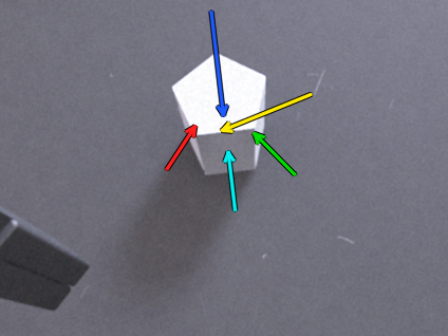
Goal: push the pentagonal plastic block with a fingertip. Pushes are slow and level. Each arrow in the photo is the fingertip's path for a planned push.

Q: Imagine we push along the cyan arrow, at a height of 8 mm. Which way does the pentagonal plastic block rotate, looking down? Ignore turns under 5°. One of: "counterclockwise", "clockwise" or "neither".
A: neither
